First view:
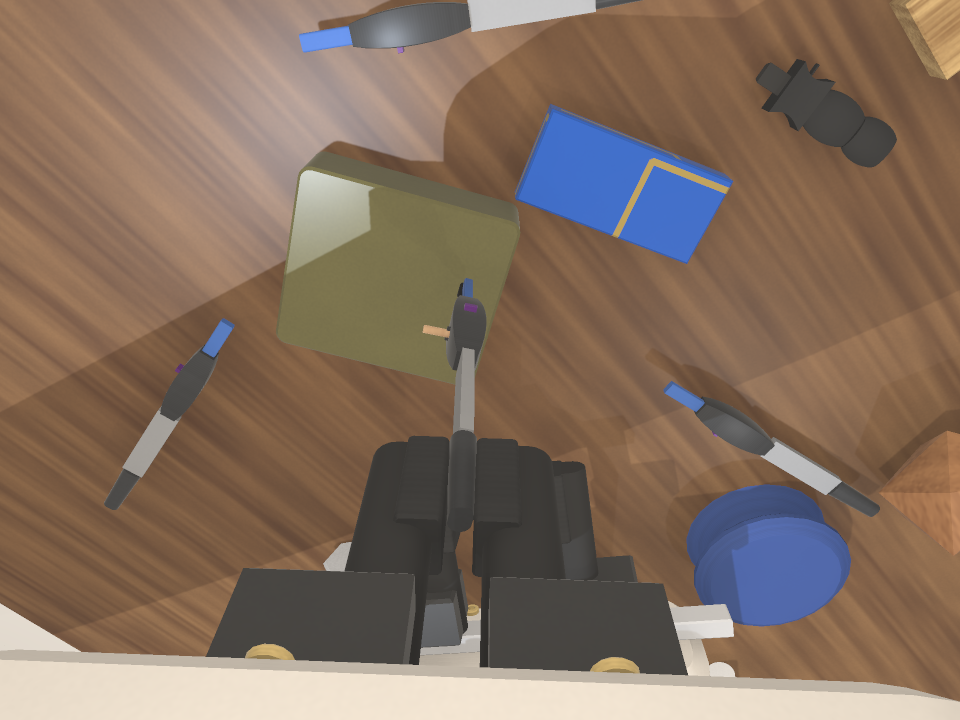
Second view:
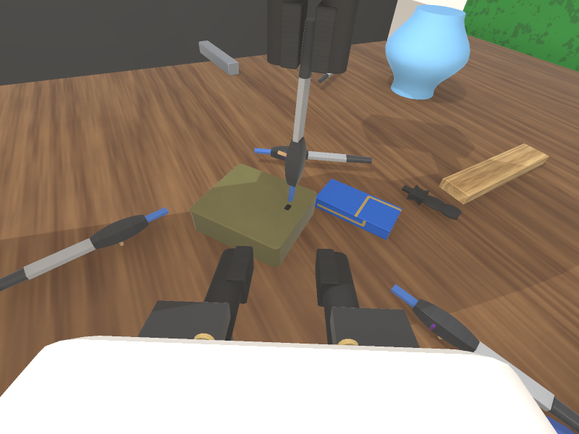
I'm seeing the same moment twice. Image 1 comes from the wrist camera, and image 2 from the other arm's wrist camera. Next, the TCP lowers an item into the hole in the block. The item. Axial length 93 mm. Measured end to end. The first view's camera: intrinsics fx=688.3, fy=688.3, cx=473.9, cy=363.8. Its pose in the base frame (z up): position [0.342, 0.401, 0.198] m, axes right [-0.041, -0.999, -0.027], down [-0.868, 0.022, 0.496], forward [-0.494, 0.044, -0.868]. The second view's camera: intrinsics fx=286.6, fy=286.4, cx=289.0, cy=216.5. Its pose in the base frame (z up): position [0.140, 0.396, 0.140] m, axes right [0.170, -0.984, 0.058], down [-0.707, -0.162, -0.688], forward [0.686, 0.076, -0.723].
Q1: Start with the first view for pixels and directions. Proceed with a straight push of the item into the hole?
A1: Not yet. Roll the item 2.3 deg clockwise, as seen from its tail end. Shift the item 0.0008 m left and 0.0034 m away from the camera. Then push it straight in.

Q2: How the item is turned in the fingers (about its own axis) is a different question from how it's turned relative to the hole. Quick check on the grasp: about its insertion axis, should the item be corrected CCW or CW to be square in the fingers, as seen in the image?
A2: CCW

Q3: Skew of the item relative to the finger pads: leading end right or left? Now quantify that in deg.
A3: 1.3 deg left
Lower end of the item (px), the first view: (467, 285)
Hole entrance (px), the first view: (464, 291)
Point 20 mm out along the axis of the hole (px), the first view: (461, 322)
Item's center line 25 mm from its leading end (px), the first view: (466, 326)
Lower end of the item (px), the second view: (291, 199)
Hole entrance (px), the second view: (287, 207)
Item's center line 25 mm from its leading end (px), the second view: (294, 166)
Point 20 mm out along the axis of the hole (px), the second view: (289, 181)
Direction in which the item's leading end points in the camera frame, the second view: [-0.08, 0.67, 0.73]
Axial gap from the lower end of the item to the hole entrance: 0.0036 m
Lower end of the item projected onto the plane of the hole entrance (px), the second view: (290, 203)
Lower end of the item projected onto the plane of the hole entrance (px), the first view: (467, 280)

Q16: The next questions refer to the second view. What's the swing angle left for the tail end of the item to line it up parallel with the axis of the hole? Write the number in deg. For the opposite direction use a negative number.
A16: 1.2

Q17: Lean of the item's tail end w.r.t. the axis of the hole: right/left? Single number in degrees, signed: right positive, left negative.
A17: 1.2
